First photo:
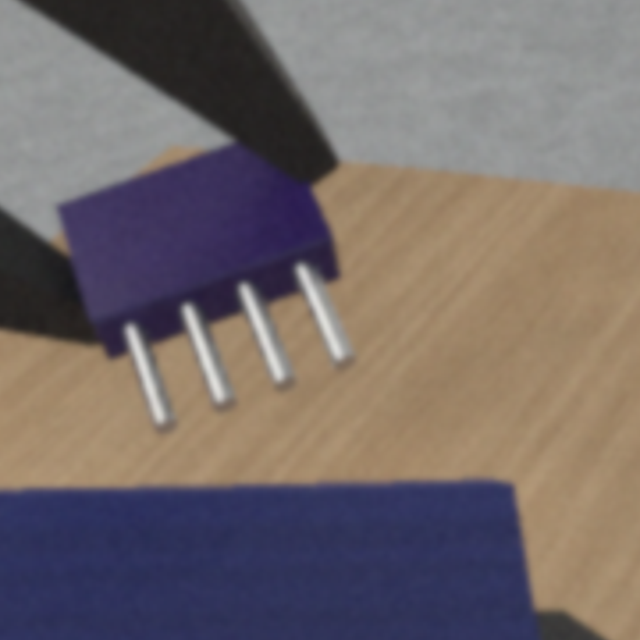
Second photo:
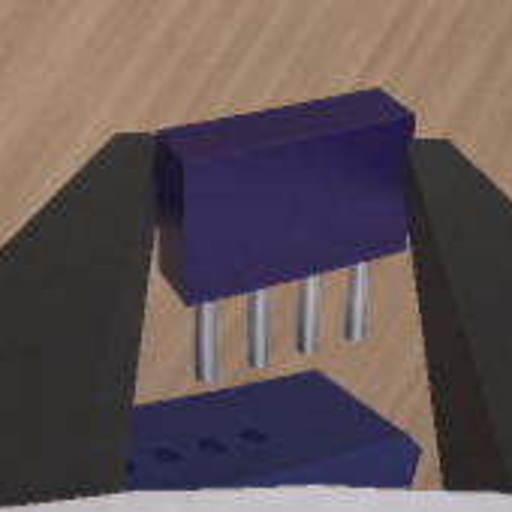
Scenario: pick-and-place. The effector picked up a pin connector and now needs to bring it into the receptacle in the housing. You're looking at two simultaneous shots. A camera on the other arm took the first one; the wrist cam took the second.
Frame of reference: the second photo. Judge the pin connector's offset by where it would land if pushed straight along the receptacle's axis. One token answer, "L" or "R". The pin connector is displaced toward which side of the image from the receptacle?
R
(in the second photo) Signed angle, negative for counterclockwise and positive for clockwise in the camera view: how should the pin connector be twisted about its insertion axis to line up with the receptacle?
-12°
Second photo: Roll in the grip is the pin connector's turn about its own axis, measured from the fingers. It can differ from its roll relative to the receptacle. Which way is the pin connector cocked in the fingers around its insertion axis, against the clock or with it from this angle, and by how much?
Against the clock, 27°
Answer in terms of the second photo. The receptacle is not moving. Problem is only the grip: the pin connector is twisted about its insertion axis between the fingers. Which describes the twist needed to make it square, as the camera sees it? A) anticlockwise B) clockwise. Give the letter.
B
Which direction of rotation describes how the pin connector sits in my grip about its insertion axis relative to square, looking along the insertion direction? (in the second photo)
Counterclockwise
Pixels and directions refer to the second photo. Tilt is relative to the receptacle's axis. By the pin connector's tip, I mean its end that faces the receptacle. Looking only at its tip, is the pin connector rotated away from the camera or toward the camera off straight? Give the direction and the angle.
Away from the camera, 10°
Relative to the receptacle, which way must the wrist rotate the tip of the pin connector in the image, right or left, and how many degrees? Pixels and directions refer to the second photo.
Left, 10 degrees
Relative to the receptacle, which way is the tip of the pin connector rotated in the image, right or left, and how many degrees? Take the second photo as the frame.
Right, 10 degrees
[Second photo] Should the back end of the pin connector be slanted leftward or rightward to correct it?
It should be slanted rightward.
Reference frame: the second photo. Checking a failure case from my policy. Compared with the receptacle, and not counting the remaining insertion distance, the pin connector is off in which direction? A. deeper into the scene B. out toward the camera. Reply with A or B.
A
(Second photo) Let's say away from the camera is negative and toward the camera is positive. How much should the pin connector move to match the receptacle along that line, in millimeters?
+2 mm
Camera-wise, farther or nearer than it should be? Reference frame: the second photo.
Farther
